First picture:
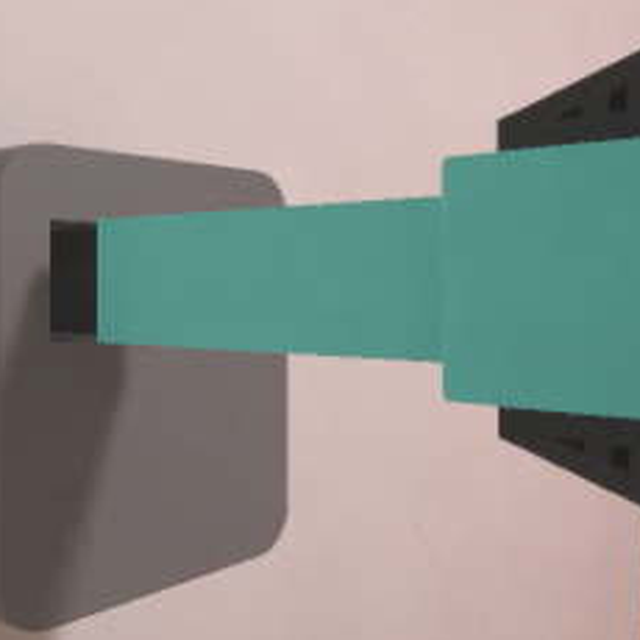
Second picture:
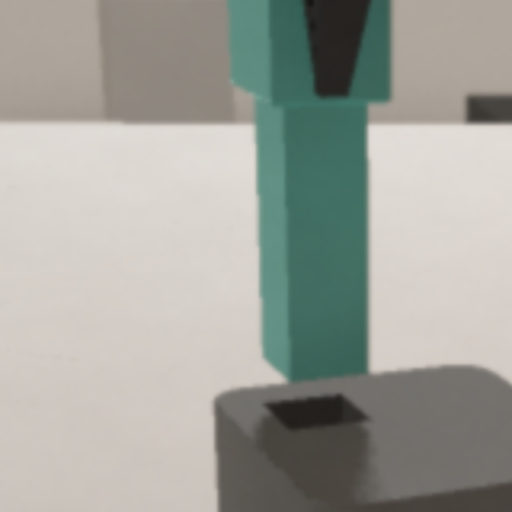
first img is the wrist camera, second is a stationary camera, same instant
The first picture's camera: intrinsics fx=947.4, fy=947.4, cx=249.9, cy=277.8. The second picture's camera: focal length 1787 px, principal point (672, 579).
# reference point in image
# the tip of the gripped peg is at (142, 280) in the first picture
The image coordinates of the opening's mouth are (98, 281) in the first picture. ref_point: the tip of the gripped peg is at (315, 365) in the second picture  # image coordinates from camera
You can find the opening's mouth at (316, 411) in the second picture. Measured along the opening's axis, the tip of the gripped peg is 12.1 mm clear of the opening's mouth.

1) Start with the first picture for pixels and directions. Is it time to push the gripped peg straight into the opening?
Yes. It's lined up and straight, so slide it straight in.
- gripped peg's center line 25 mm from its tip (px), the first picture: (250, 280)
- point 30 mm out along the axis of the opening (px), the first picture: (218, 280)
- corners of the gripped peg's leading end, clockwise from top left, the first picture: (97, 219), (183, 224), (184, 336), (97, 342)
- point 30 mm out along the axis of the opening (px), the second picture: (314, 296)
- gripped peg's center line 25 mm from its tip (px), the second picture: (313, 267)
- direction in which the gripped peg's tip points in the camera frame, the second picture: [-0.07, 0.91, 0.42]
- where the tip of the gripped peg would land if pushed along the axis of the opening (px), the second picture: (316, 411)
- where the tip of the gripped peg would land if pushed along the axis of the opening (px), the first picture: (97, 280)
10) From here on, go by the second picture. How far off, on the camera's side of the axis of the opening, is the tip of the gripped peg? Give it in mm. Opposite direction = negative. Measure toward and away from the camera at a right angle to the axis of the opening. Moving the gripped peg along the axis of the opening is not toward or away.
0.0
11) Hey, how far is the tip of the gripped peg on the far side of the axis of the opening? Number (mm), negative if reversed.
0.0
